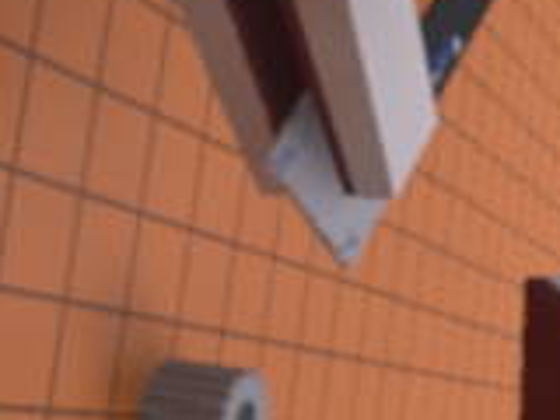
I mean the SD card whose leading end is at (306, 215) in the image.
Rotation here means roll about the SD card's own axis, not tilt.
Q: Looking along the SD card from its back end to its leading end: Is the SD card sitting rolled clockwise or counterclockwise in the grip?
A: Clockwise
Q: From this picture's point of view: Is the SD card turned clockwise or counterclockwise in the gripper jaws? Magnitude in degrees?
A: Counterclockwise, 20°
